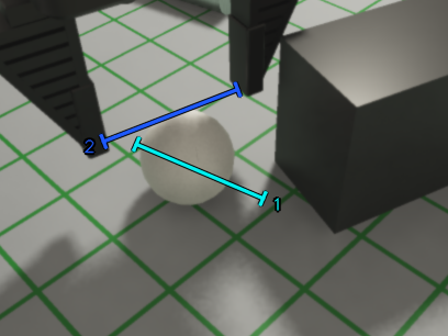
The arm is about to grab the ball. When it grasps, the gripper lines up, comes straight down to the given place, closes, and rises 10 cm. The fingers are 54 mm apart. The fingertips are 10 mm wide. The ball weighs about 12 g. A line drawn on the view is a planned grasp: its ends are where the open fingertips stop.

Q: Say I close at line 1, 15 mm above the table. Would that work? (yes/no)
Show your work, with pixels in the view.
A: Open fingertips: (136, 144) and (263, 198)
Way in: clear.
The fingers overlap it by 18 mm from their tips.
Width at the pads: 33 mm
Once gripped, the pads press on it head-on.
Weight: about 12 g
Center of mass: (187, 157), 2 mm horizontally from the middle of where it's gripped
The pads can hold that.
Answer: yes
